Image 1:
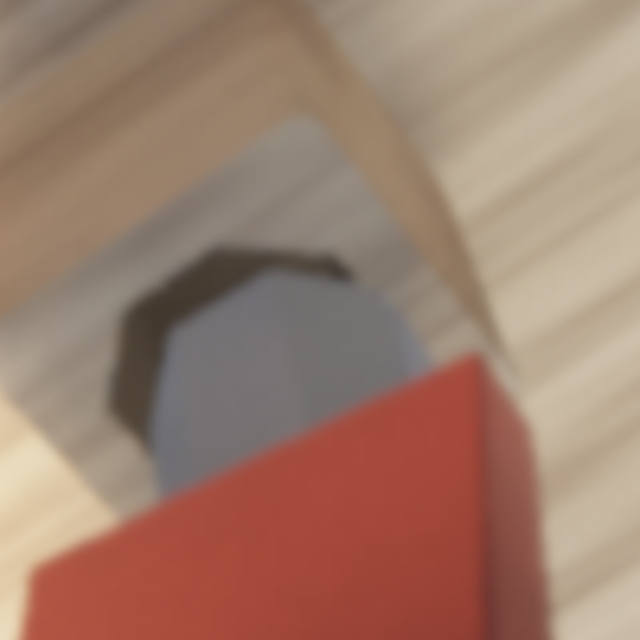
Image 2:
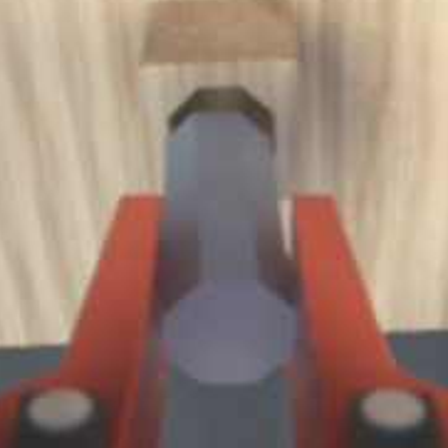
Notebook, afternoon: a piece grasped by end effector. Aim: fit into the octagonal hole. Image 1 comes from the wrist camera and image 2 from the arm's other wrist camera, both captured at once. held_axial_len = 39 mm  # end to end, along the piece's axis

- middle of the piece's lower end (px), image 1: [296, 402]
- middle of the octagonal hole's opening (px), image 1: [252, 376]
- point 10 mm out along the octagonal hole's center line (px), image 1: [275, 475]
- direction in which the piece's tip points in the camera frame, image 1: [-0.10, -0.57, 0.81]
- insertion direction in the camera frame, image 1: [-0.12, -0.60, 0.79]
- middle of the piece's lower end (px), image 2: [216, 159]
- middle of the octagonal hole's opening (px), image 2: [222, 135]
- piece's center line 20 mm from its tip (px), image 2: [222, 238]
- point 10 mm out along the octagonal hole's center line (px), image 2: [221, 171]
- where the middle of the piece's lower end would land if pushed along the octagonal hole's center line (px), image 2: [217, 146]
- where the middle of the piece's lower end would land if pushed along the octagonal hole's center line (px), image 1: [287, 369]
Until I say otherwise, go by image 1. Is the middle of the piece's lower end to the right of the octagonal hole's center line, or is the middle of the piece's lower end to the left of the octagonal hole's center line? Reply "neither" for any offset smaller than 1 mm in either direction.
right
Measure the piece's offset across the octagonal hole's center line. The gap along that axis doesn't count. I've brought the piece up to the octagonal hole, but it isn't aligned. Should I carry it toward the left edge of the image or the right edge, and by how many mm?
The left edge, 1.9 mm
